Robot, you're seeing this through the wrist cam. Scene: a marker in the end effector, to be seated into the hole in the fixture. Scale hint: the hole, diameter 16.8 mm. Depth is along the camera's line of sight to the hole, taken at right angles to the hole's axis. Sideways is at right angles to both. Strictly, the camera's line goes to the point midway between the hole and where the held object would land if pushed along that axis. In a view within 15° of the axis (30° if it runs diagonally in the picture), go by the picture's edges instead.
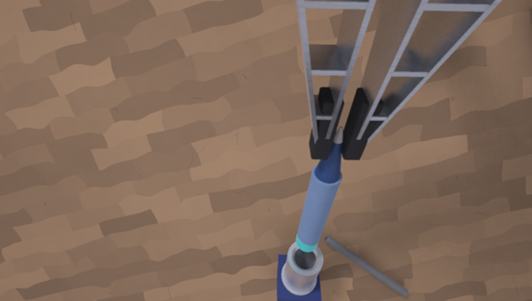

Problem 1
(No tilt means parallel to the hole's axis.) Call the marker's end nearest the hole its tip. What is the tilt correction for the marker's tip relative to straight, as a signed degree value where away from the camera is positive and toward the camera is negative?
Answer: +3°
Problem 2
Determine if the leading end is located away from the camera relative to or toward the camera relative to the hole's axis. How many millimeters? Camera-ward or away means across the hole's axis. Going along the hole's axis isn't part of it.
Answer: away, 5.3 mm
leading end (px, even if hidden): (306, 242)
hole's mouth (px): (305, 257)
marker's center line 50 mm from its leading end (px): (318, 203)
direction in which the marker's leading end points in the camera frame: [-0.03, 0.72, 0.69]
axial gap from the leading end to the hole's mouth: 13.1 mm
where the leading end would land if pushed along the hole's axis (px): (304, 249)
